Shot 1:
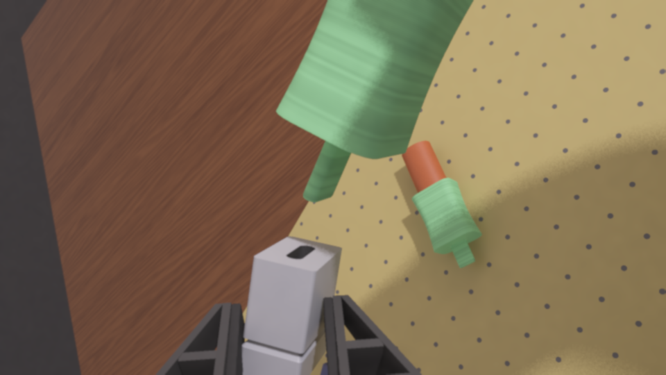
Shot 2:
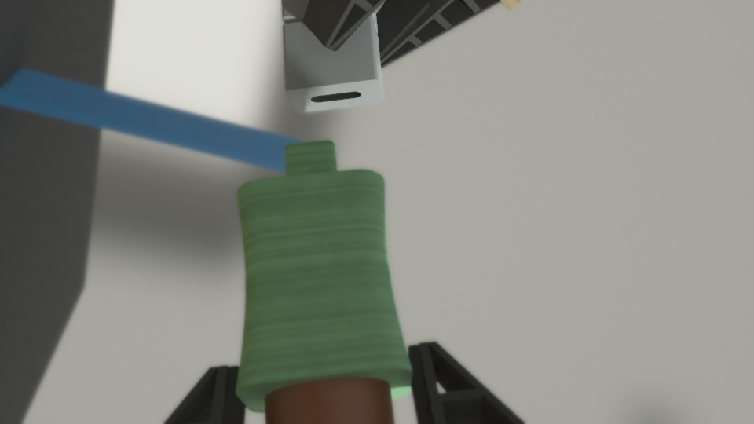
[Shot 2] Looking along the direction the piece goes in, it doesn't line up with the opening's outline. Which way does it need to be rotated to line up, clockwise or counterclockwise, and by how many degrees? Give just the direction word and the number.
counterclockwise 8

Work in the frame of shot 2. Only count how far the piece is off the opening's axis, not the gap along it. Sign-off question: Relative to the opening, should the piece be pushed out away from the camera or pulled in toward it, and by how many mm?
In toward the camera, 1 mm

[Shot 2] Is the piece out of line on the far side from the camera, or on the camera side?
On the far side from the camera, 1 mm.

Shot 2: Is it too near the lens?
No

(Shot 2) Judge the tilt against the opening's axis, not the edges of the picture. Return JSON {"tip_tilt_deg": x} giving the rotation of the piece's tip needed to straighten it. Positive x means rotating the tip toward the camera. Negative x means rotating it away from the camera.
{"tip_tilt_deg": 16}

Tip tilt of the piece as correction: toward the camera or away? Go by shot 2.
As correction, the tip should be tilted 16° toward the camera.

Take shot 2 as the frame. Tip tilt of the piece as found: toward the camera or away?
As found, the tip is tilted 16° away from the camera.

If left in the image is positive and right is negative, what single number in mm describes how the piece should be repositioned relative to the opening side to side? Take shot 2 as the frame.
-6 mm

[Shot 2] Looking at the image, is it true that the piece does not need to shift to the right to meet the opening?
No

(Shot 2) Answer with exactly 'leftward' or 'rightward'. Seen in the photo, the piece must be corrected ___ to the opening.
rightward
